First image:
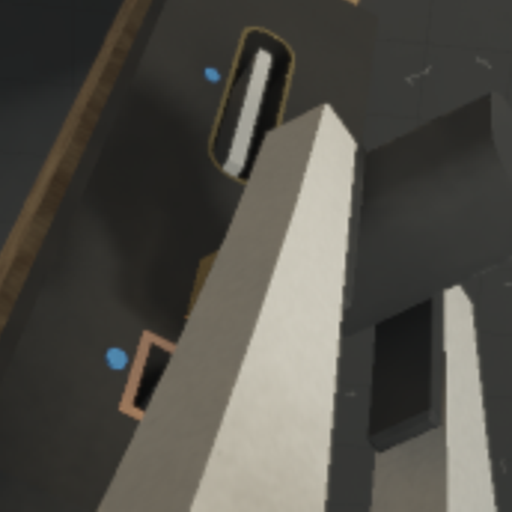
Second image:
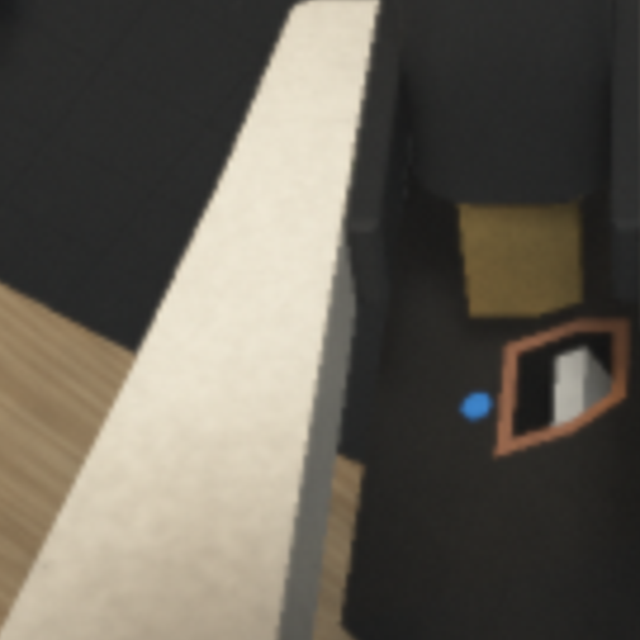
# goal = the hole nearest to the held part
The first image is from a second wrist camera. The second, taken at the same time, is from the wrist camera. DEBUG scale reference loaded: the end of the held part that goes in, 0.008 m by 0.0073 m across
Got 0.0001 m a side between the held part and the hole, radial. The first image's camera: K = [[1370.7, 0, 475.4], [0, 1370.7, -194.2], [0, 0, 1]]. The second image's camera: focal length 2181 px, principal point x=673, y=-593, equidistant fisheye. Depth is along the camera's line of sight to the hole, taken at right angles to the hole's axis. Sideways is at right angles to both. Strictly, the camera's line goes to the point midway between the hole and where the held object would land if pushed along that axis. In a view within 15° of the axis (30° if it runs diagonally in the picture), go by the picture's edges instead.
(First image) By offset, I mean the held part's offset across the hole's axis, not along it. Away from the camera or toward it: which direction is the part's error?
Away from the camera.
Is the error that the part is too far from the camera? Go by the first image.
Yes
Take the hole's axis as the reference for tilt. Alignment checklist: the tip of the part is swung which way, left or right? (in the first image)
left
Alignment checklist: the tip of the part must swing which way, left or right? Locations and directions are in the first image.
right
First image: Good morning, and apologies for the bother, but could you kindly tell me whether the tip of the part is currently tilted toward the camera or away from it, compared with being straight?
Toward
